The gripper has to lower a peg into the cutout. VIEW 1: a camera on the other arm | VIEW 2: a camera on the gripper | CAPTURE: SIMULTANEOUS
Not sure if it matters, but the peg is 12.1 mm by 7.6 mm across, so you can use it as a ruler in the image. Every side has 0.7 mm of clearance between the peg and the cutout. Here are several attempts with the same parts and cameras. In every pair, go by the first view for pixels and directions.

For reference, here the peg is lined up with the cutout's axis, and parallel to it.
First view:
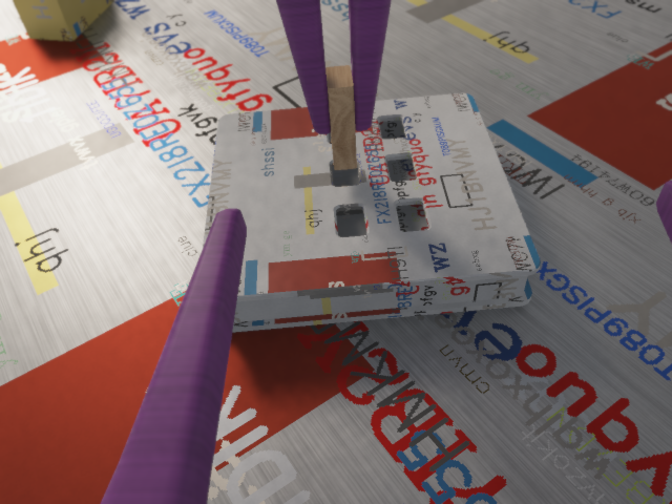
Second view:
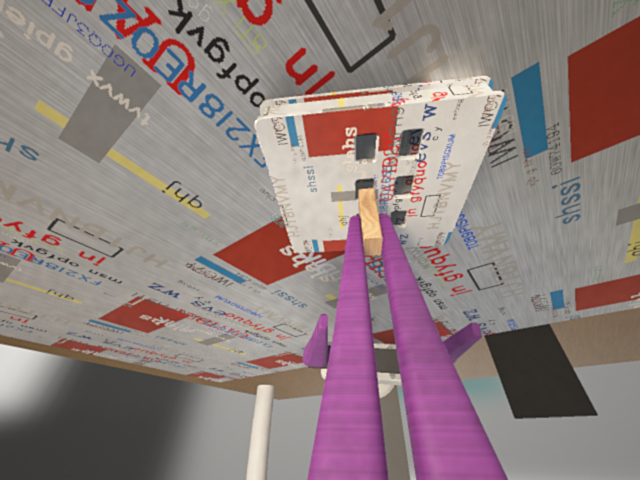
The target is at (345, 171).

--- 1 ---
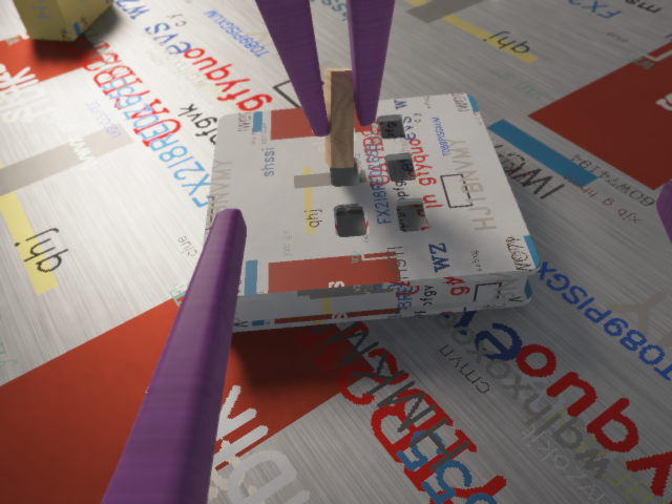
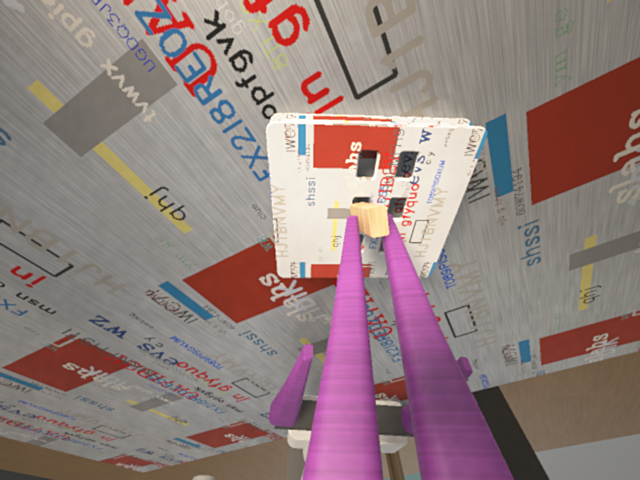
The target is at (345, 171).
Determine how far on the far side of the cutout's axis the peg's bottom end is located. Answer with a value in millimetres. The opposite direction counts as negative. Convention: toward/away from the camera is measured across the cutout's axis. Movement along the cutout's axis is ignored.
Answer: -1.1
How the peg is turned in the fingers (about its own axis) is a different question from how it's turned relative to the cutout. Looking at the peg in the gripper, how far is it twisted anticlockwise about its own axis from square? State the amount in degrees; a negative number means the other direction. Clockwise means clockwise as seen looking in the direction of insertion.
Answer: 4.6
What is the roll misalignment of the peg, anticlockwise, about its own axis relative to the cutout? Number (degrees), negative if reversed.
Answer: 8.5
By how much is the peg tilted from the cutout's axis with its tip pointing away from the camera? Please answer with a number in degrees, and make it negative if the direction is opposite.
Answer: -26.9
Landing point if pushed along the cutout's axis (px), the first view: (339, 174)

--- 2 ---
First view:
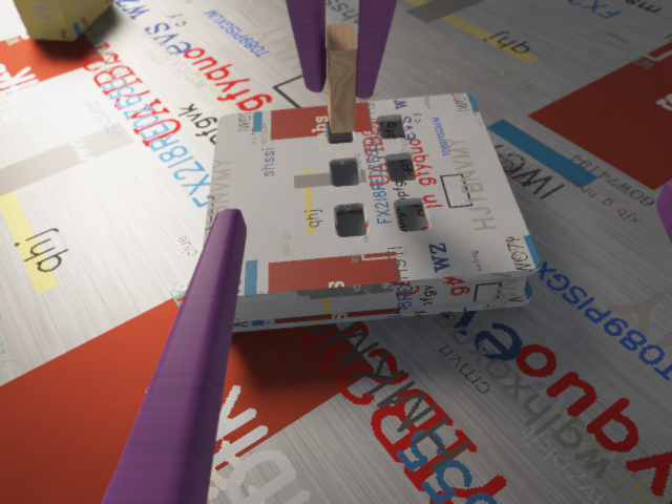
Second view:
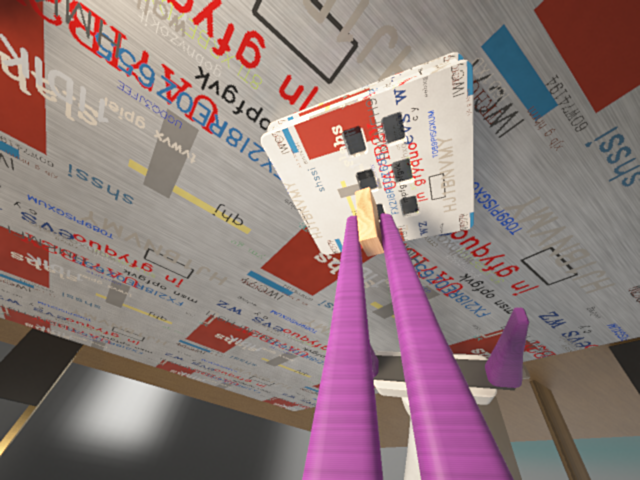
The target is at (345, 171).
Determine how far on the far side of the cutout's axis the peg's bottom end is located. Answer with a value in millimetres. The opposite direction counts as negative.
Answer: 2.9
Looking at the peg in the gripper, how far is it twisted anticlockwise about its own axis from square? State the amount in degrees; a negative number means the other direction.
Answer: 17.9
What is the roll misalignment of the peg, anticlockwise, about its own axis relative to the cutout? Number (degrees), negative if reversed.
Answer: 2.2
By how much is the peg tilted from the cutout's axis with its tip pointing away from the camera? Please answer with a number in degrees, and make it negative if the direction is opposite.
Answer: 7.8
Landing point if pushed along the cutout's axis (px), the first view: (344, 166)

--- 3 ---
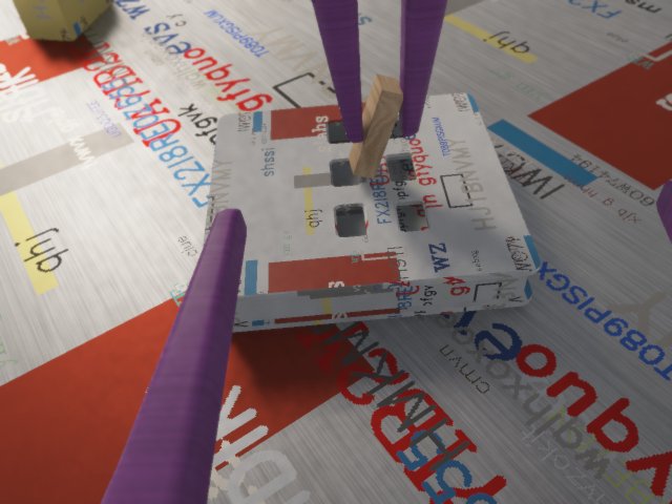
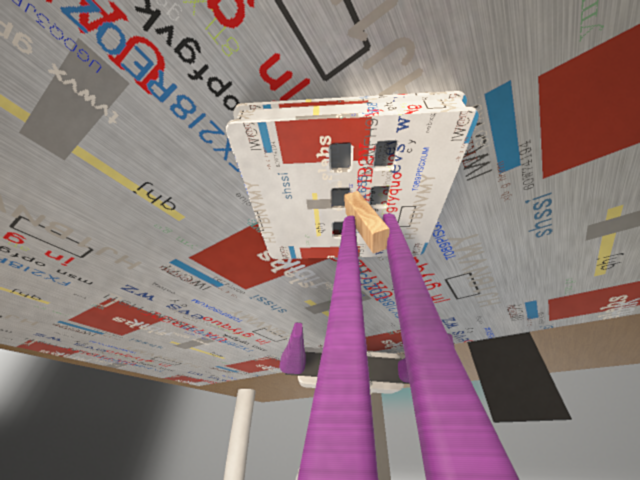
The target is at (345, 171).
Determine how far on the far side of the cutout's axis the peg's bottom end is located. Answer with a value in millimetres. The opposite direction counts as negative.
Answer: -0.6
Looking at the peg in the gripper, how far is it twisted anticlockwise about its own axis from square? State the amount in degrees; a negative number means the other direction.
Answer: 1.2
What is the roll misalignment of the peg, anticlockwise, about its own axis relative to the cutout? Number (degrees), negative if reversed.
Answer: 2.8
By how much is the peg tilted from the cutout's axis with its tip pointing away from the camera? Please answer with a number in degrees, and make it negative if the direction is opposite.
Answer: -8.9
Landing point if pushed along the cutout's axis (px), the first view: (361, 172)

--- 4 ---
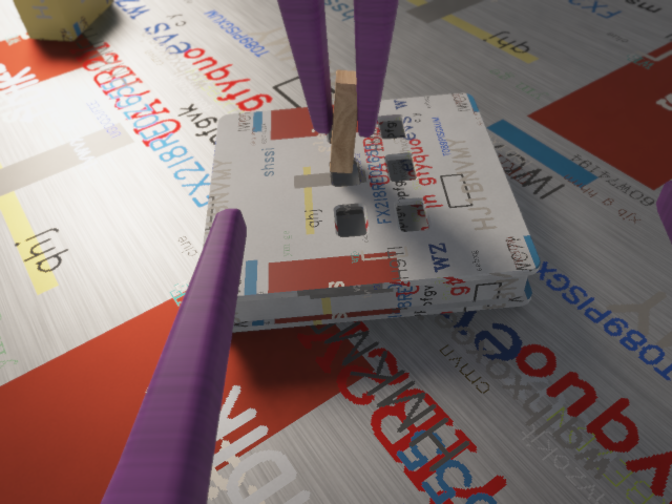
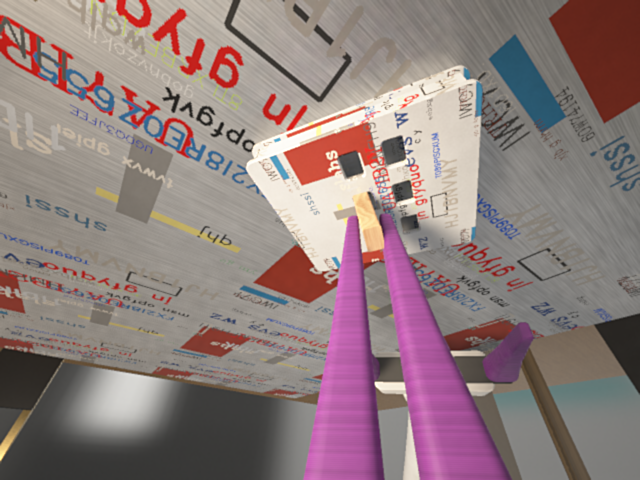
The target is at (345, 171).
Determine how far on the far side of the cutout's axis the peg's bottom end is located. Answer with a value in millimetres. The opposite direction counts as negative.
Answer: 2.0
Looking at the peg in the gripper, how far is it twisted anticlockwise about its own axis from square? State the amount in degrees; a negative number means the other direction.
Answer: 11.9
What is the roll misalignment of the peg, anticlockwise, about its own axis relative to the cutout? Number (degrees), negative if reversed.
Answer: -4.3
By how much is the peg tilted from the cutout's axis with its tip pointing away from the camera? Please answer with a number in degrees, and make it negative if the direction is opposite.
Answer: -11.3
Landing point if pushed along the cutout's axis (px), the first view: (341, 168)

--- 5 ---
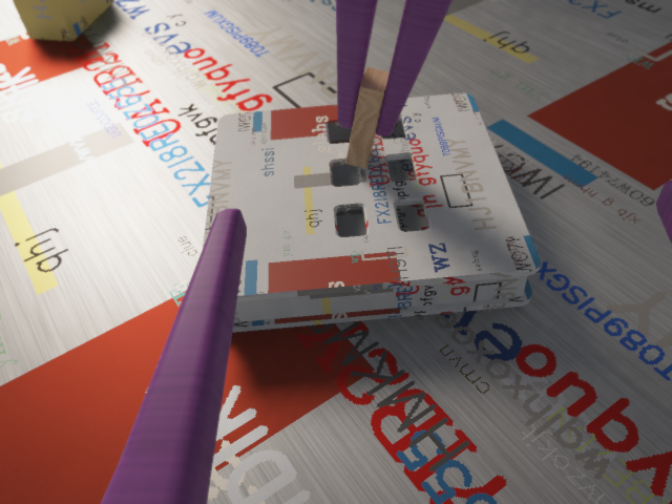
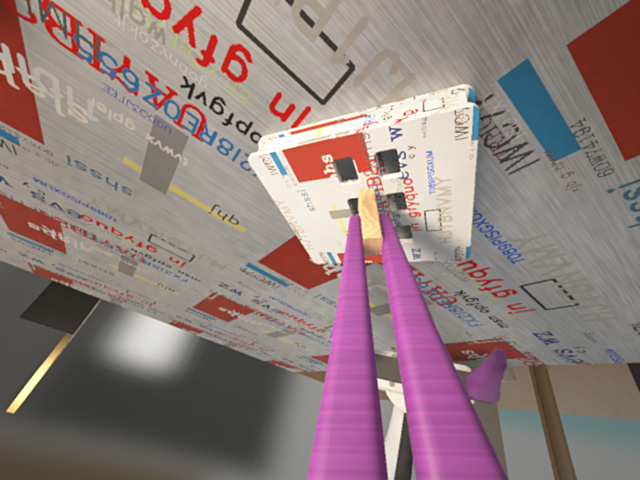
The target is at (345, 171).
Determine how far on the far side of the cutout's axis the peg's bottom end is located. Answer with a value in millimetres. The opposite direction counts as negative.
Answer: 7.3
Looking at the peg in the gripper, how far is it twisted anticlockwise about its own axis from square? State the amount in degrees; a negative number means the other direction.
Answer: -0.9
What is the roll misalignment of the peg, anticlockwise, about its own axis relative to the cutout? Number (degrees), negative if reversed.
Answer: -15.5
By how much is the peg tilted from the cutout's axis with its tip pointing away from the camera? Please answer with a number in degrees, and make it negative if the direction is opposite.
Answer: 1.6
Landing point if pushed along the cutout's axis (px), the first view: (359, 157)
